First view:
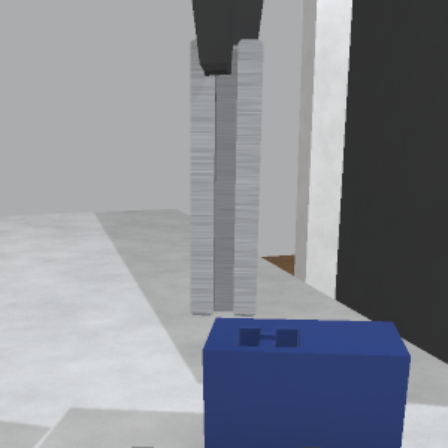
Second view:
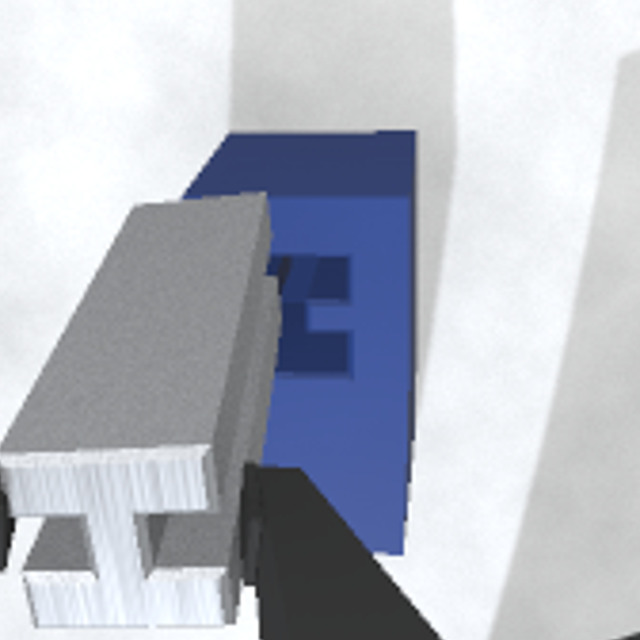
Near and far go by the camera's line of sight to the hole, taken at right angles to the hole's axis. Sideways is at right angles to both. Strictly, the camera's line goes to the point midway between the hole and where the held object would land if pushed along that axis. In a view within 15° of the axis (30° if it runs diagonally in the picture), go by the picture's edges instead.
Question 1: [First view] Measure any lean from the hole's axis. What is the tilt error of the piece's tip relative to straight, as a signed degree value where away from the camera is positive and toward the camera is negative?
-4.9°
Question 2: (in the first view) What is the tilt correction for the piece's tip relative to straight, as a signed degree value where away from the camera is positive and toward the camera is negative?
+4.9°
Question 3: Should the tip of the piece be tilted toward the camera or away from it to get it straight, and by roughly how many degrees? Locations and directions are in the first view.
Away from the camera, 4.9°
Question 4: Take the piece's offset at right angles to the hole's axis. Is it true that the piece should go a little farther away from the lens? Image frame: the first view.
Yes
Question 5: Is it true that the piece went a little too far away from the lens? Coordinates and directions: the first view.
No
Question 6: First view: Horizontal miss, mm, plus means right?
-19 mm
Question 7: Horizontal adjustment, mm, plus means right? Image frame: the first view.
19 mm
